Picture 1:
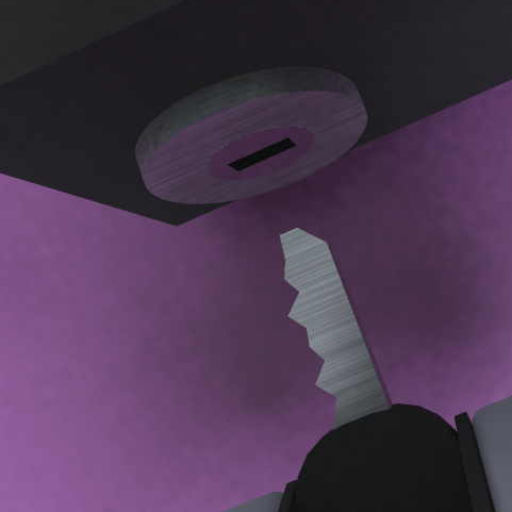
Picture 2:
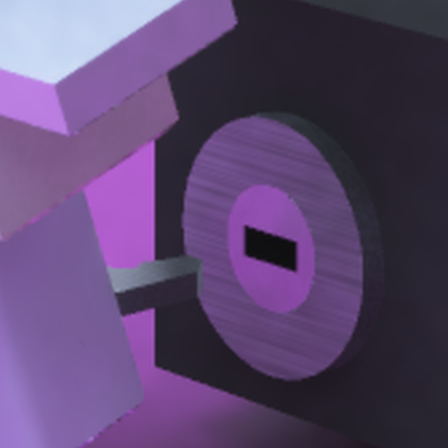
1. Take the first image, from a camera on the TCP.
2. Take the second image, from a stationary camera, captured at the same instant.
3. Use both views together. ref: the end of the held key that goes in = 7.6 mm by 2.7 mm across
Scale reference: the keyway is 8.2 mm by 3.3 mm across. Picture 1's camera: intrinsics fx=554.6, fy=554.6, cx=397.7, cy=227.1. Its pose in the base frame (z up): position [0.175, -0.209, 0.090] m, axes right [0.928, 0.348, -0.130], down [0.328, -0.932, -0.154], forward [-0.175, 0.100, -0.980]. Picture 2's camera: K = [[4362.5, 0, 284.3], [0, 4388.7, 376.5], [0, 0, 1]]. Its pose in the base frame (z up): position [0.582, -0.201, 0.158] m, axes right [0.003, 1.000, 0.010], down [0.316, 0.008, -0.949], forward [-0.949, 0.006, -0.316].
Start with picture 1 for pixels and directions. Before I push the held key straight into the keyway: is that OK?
Yes. It's lined up and straight, so push it straight in.
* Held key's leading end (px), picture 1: (292, 233)
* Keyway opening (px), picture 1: (262, 154)
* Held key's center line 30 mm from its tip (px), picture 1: (383, 481)
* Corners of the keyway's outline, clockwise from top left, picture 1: (226, 164), (288, 137), (296, 145), (238, 171)
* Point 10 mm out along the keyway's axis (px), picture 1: (289, 228)
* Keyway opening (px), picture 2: (271, 248)
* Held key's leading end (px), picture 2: (195, 270)
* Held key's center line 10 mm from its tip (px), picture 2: (121, 289)
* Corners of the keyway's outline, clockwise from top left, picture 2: (244, 225), (298, 242), (297, 272), (244, 255)
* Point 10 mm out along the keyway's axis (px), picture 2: (199, 267)
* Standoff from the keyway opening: 10.6 mm
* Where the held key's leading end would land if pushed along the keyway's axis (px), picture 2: (271, 250)
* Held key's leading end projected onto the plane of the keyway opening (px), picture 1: (263, 154)
